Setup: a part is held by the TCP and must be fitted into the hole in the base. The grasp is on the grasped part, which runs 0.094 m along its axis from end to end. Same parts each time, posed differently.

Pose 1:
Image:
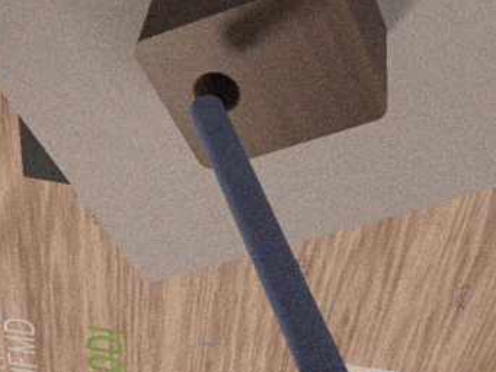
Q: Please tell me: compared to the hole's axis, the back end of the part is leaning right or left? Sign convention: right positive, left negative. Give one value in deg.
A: 21
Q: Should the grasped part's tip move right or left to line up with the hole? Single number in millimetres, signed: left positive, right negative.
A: -1
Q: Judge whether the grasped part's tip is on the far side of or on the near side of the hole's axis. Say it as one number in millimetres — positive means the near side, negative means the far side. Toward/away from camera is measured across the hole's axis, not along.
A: 4
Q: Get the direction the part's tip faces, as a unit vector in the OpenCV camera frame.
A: [-0.35, -0.71, 0.61]

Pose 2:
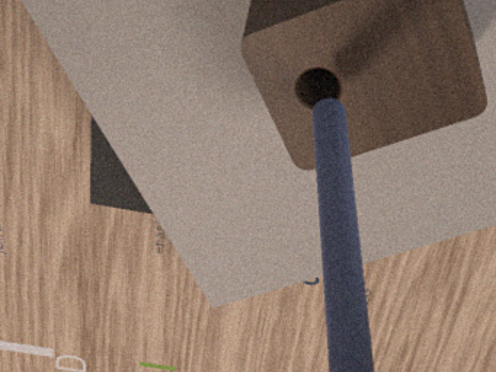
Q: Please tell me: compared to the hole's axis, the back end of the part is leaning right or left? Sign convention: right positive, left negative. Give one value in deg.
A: 4
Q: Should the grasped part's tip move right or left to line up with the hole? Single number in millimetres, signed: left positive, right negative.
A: 2
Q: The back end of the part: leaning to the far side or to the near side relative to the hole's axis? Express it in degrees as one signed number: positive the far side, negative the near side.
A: 4
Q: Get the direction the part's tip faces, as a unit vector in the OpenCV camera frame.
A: [-0.07, -0.73, 0.68]

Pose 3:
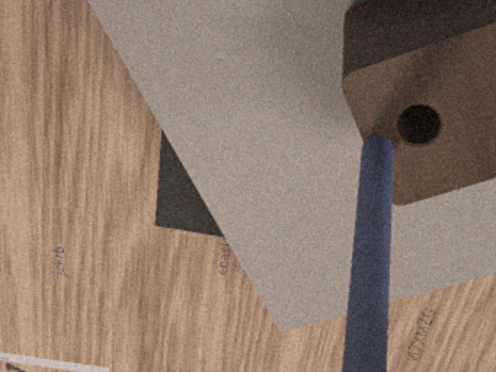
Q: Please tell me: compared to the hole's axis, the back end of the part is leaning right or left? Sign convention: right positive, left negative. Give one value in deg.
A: -2
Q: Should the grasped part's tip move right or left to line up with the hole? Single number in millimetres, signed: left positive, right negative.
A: -9
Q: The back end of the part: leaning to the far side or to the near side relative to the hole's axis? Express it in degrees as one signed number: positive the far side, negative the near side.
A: -3
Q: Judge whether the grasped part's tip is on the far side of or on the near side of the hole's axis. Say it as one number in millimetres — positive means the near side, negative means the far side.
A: -5
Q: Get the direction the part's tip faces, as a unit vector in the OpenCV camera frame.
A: [0.05, -0.65, 0.76]
